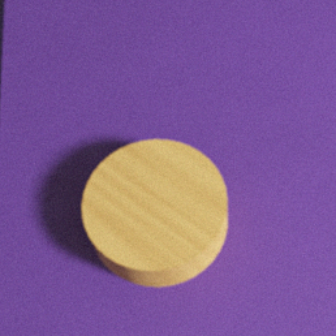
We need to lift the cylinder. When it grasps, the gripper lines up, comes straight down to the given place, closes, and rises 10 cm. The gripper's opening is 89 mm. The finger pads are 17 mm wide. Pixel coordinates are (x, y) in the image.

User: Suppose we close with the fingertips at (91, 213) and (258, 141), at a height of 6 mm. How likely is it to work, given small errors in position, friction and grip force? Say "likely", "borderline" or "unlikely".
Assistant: unlikely
